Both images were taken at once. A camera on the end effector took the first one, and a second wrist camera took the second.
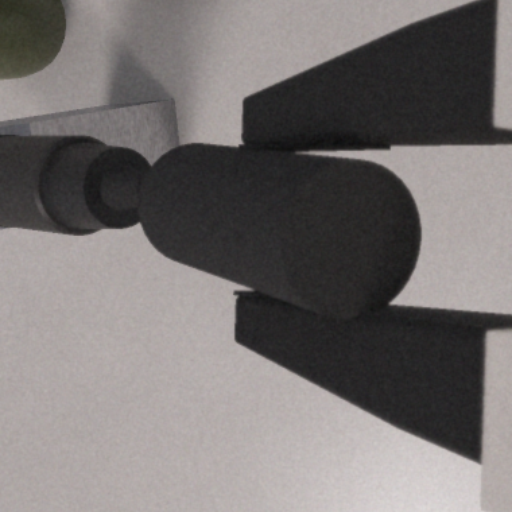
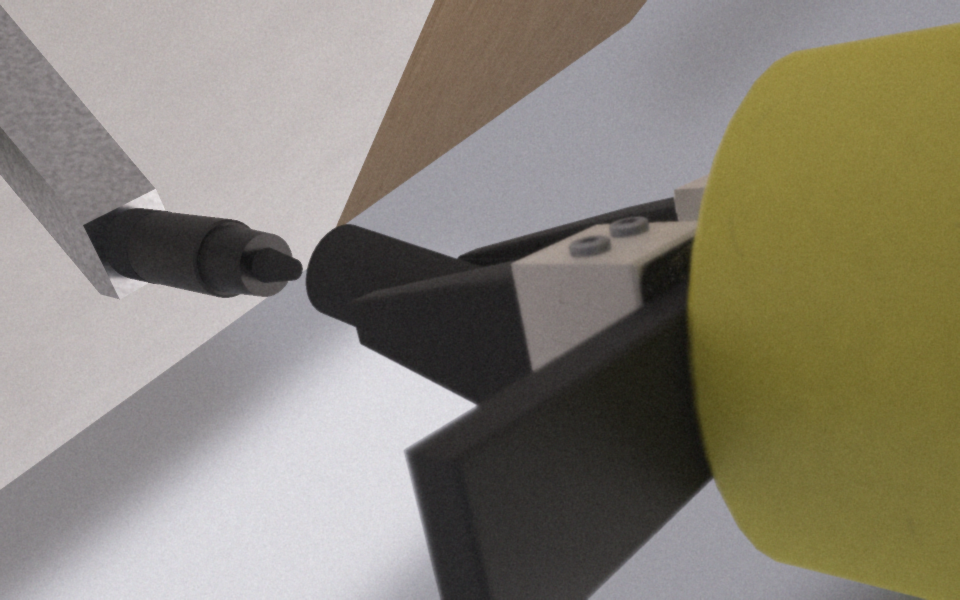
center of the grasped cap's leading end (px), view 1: (196, 203)
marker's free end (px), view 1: (149, 189)
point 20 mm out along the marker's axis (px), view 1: (221, 194)
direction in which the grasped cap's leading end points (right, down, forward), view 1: [-0.48, -0.10, 0.87]
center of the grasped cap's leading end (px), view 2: (339, 269)
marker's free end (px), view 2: (293, 269)
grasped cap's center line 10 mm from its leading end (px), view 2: (378, 283)
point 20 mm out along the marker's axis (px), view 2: (361, 281)
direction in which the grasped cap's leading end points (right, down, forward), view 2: [-0.80, -0.28, 0.53]
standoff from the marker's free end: 12 mm
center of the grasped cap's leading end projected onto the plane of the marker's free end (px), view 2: (299, 263)
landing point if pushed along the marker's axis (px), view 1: (153, 200)
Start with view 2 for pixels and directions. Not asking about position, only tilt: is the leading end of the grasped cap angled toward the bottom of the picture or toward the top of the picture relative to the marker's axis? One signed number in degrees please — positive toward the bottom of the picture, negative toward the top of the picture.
-9
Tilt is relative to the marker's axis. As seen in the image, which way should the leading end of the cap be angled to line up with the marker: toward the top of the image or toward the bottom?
bottom
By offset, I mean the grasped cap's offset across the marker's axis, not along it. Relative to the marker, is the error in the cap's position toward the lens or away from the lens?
Away from the lens
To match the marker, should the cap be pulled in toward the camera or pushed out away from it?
Pulled in
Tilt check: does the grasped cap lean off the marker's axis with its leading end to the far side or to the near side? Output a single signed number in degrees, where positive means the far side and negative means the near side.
-7
